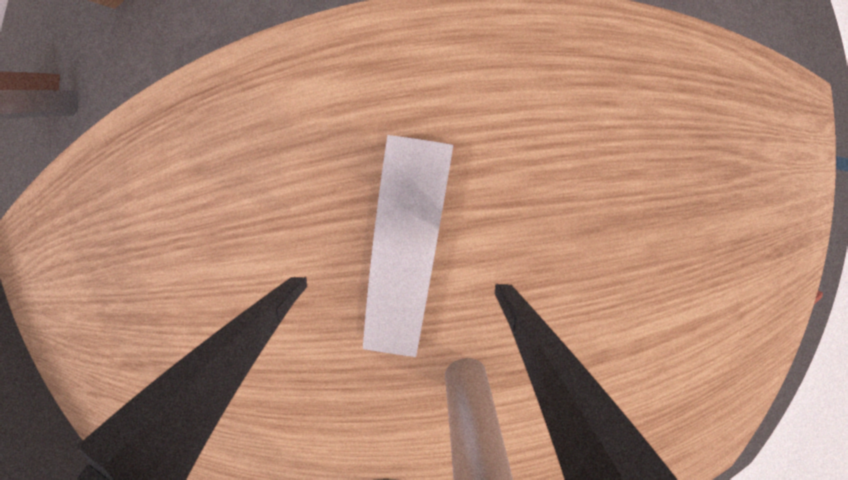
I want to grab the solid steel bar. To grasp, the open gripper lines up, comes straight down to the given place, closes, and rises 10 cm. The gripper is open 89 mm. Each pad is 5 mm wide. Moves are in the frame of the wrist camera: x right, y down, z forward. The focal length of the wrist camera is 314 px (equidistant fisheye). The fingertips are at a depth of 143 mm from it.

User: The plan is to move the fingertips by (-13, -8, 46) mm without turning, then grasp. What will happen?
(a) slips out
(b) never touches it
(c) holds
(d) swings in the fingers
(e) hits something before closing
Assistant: b

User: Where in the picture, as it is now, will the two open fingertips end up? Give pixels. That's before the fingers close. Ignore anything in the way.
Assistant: (313, 258) and (456, 264)

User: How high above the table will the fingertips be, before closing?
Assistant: 23 mm

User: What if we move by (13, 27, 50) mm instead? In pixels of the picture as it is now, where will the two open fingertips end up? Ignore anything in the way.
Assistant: (355, 313) and (495, 317)

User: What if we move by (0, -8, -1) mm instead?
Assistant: (306, 265) and (495, 272)
